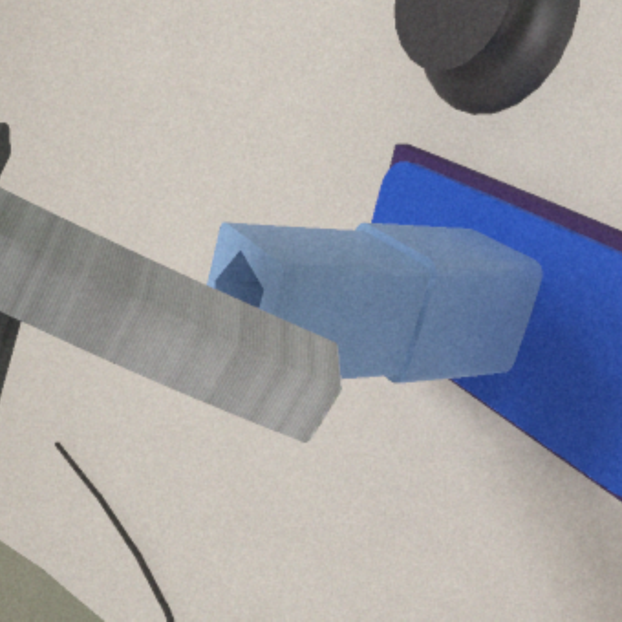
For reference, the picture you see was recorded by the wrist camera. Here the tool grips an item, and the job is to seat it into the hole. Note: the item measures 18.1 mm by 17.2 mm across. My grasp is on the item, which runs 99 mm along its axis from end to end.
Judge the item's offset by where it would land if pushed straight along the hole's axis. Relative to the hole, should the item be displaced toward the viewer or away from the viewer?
Away from the viewer
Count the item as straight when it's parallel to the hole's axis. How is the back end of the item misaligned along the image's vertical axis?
Tilted up
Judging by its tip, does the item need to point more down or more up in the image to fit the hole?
up
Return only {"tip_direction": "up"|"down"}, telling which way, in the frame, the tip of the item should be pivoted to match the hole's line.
{"tip_direction": "up"}
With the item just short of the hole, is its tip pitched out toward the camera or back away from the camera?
Out toward the camera
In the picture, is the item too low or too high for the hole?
It's too low in the picture.
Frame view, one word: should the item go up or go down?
up
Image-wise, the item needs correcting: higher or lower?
Higher
